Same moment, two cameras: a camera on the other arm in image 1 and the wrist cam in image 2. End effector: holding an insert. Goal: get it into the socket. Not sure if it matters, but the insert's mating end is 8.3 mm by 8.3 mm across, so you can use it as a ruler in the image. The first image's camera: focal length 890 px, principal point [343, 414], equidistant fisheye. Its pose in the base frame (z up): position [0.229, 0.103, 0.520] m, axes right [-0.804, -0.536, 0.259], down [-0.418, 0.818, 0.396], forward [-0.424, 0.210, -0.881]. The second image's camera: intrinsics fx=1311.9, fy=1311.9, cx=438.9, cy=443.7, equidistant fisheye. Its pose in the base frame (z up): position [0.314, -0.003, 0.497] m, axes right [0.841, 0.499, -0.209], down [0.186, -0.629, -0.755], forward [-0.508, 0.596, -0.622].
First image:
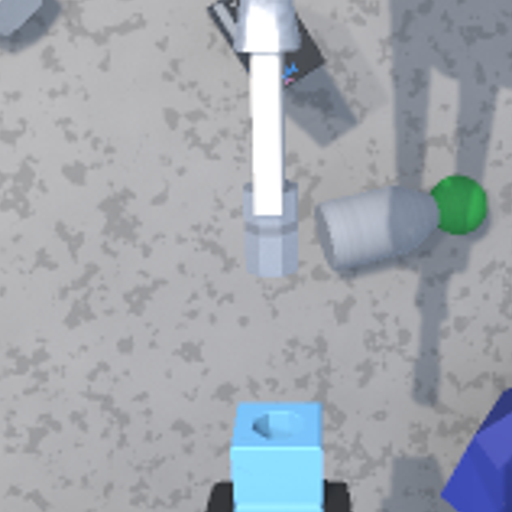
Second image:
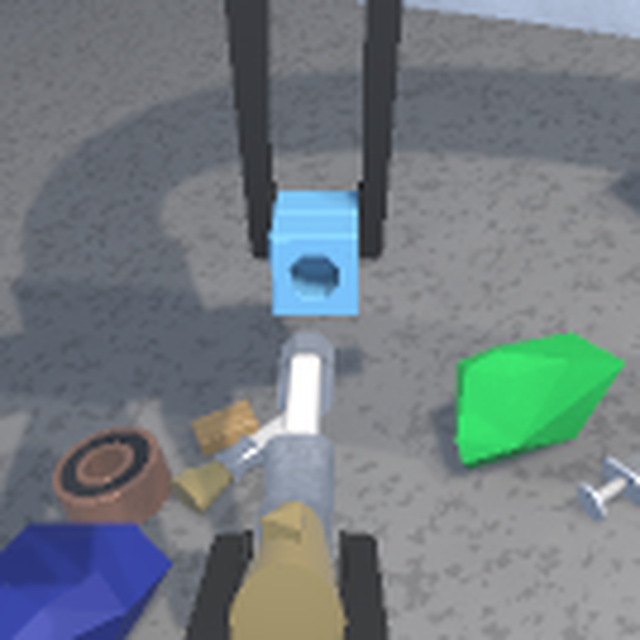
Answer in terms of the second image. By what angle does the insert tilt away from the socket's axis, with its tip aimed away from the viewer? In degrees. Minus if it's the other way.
0

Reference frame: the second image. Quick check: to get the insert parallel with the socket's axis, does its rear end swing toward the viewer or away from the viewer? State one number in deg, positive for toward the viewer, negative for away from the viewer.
0
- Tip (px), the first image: [272, 268]
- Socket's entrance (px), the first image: [277, 424]
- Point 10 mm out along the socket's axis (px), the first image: [276, 374]
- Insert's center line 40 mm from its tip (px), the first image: [267, 17]
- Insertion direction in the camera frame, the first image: [-0.01, 0.86, 0.52]
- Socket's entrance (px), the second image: [314, 277]
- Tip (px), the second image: [308, 354]
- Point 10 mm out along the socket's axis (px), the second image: [312, 301]
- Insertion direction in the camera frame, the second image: [-0.05, -0.53, 0.85]
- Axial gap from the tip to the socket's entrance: 29 mm
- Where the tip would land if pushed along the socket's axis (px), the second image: [314, 277]
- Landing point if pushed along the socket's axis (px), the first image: [277, 424]
